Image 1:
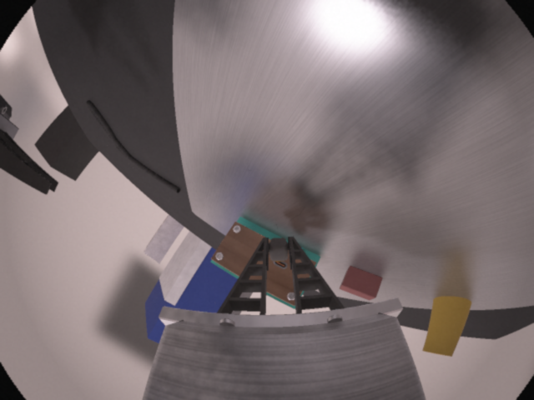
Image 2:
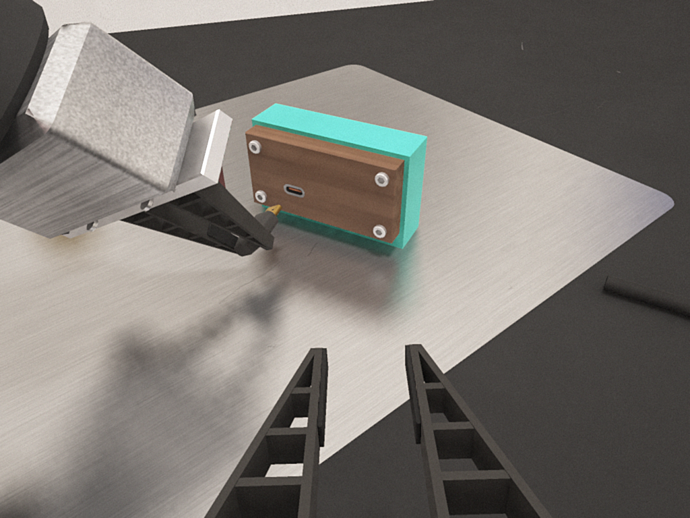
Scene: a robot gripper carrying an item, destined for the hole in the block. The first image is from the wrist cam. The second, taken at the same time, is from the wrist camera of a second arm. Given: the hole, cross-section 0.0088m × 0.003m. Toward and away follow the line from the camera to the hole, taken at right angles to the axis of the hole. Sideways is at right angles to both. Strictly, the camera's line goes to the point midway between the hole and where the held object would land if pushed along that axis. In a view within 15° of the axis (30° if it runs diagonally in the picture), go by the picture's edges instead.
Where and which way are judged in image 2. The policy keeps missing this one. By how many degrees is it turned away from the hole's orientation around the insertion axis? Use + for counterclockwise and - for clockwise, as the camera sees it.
30°

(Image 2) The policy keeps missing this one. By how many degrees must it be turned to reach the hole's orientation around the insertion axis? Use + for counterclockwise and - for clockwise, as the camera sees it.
-30°

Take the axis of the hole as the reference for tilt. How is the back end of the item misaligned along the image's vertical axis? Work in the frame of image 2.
Tilted down

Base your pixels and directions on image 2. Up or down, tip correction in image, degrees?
Down 8°

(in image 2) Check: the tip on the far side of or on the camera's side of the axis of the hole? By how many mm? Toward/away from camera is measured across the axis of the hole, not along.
1 mm to the camera's side

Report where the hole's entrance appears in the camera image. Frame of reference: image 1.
(280, 263)

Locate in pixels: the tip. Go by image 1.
(279, 259)

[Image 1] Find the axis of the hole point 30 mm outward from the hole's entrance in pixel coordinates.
(281, 254)

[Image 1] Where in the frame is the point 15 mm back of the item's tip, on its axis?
(278, 251)

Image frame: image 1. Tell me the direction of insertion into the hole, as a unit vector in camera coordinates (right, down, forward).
[0.02, 0.46, 0.89]

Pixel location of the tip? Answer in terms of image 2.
(274, 208)

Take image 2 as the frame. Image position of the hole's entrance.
(294, 190)

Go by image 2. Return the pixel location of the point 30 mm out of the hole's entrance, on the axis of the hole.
(256, 224)

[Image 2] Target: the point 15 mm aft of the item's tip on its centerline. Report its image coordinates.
(258, 230)

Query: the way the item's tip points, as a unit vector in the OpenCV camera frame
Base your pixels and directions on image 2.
[0.37, -0.67, 0.64]

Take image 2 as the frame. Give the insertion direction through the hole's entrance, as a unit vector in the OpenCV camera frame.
[0.46, -0.56, 0.69]

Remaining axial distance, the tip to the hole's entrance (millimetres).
17 mm

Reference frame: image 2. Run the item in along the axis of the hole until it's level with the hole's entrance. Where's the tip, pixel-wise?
(295, 189)

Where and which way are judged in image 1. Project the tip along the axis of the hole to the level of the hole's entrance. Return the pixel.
(278, 264)

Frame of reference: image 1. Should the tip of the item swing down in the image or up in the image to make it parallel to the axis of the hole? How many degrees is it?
8 degrees up

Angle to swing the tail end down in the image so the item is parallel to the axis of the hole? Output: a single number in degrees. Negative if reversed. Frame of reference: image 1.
8

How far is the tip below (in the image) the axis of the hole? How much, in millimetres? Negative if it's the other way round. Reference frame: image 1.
0
